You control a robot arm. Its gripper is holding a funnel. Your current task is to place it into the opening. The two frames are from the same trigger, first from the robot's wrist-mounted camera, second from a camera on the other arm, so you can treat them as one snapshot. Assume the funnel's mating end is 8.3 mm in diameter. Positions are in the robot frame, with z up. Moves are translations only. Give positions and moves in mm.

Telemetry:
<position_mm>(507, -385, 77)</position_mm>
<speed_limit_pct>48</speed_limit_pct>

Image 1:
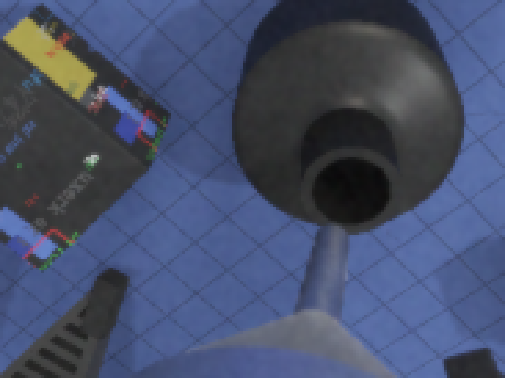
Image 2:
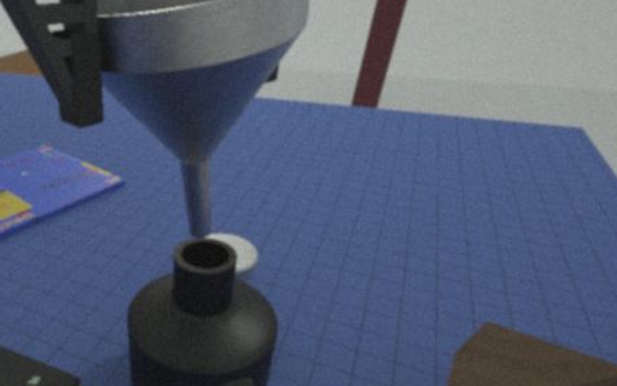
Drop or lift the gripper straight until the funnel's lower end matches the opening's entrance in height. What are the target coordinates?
(507, -385, 65)
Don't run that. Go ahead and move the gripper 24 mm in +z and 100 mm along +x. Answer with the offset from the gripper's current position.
(100, 0, 24)
